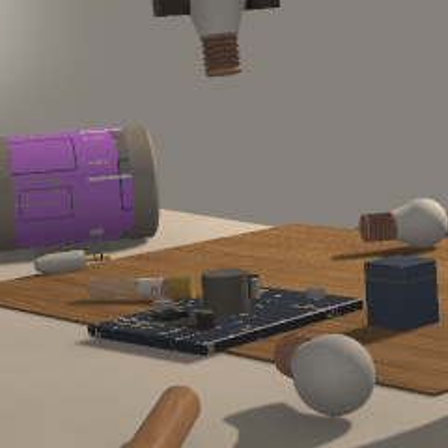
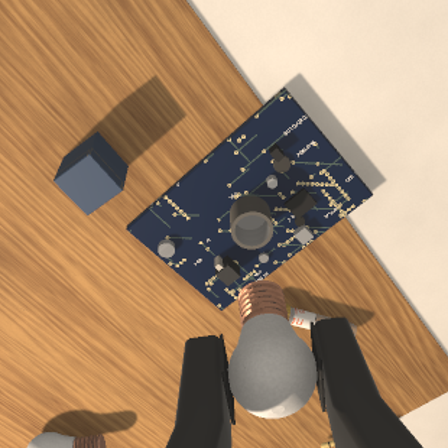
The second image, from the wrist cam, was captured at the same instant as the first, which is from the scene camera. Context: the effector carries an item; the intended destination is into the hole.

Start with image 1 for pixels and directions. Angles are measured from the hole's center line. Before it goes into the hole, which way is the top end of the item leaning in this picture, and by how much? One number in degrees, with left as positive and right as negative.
2.7°

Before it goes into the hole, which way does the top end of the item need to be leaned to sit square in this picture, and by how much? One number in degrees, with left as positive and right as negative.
-2.7°

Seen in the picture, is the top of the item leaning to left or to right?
left

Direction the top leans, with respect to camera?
Away from the camera.

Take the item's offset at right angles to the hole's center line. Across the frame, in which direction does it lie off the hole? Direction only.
right

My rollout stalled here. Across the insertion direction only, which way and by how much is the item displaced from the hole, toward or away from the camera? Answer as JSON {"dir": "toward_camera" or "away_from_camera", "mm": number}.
{"dir": "toward_camera", "mm": 20}
